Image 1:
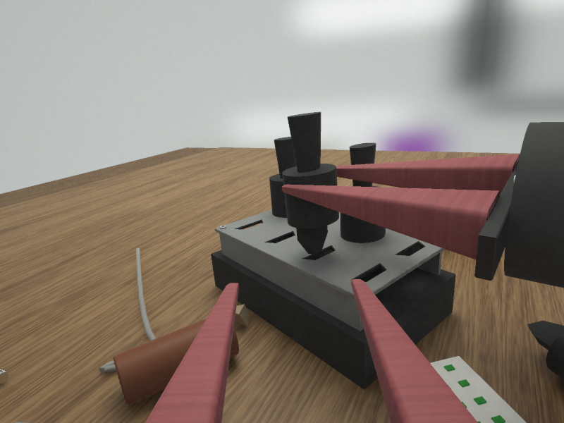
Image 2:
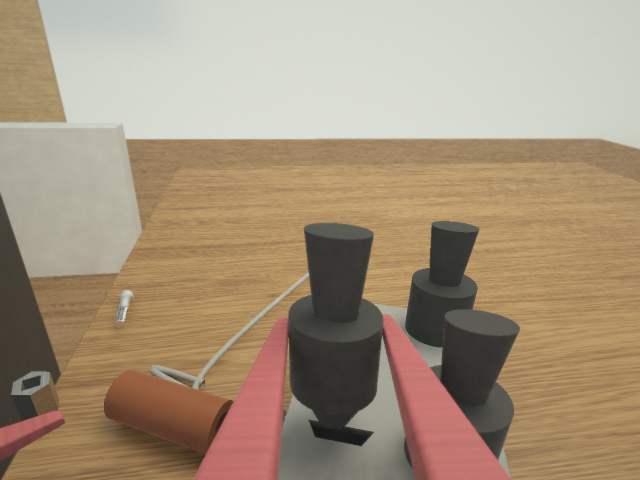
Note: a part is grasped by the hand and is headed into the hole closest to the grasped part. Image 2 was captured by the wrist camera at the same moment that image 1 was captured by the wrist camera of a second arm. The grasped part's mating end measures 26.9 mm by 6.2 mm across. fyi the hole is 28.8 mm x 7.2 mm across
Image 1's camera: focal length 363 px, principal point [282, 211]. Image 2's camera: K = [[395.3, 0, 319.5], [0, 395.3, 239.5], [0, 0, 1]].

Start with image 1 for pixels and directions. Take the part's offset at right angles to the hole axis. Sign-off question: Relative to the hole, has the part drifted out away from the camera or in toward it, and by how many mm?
In toward the camera, 1.8 mm
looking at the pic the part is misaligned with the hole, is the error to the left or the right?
to the left
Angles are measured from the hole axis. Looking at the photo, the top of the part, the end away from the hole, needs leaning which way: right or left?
right
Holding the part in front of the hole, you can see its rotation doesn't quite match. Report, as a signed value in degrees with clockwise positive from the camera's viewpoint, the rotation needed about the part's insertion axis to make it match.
-3 degrees
